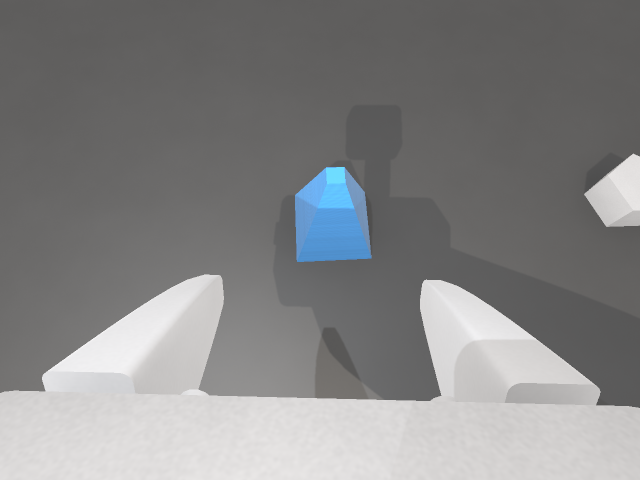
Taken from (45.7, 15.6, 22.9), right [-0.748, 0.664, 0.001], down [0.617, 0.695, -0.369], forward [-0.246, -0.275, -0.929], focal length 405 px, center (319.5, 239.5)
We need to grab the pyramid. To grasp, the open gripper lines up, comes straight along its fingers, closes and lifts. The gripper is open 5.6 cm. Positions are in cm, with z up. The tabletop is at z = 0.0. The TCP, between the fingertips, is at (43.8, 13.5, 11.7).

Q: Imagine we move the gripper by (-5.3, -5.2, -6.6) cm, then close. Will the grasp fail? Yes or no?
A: No

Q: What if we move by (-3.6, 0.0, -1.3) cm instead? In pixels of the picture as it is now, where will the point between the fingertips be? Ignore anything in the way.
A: (402, 230)

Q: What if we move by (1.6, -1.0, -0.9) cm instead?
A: (260, 309)

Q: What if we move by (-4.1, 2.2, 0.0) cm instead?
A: (475, 254)

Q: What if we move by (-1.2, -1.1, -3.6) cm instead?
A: (326, 274)

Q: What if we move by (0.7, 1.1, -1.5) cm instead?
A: (326, 344)

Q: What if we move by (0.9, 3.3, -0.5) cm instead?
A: (377, 407)

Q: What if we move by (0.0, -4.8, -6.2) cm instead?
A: (251, 247)
